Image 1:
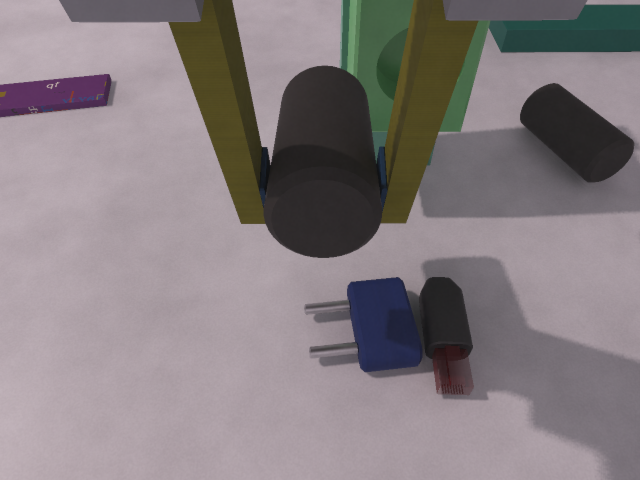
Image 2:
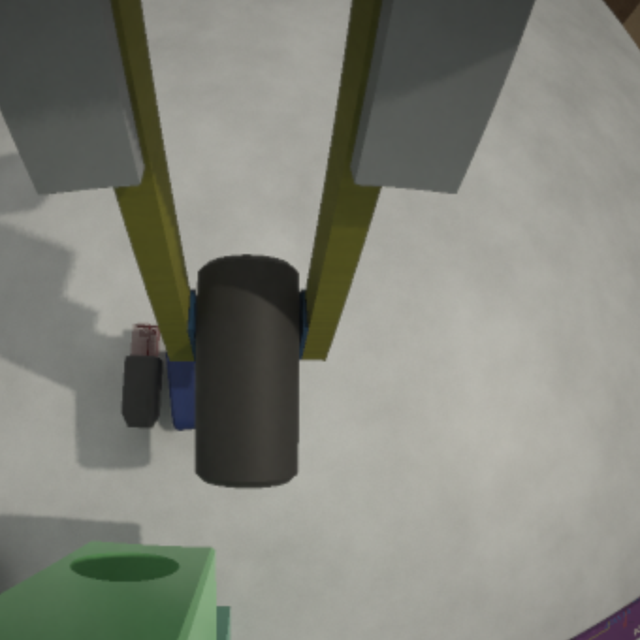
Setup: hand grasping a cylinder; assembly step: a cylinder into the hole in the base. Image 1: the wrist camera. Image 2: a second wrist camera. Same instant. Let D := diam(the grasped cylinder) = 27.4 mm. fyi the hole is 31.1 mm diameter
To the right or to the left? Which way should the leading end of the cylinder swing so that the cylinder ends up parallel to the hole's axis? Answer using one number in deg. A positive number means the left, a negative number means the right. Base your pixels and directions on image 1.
-1
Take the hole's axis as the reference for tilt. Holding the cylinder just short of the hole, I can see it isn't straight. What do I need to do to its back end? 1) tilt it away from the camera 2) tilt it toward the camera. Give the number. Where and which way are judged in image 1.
1
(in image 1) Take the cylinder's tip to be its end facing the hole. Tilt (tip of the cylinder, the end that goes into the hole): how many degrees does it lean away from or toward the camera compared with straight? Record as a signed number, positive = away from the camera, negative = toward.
7°
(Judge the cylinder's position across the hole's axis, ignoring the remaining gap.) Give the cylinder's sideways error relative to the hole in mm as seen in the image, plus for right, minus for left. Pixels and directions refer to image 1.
-33.0 mm
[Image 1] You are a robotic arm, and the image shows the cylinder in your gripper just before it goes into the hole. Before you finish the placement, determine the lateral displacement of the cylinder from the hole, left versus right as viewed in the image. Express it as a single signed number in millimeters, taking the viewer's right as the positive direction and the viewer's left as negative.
-33.0 mm
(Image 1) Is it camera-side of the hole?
Yes.
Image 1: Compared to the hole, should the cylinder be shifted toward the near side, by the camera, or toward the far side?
Toward the far side, 8.2 mm.
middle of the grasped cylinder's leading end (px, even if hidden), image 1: (324, 105)
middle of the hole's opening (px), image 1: (420, 67)
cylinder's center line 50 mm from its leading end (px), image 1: (322, 203)
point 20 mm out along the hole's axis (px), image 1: (428, 99)
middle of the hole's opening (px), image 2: (124, 565)
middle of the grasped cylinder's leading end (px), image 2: (246, 479)
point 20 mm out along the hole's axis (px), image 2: (123, 496)
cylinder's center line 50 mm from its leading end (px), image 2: (248, 291)
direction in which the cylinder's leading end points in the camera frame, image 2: [-0.01, 1.00, -0.04]
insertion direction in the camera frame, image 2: [0.00, 0.99, -0.15]
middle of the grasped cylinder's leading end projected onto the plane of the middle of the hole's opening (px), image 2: (246, 571)
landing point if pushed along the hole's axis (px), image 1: (324, 64)
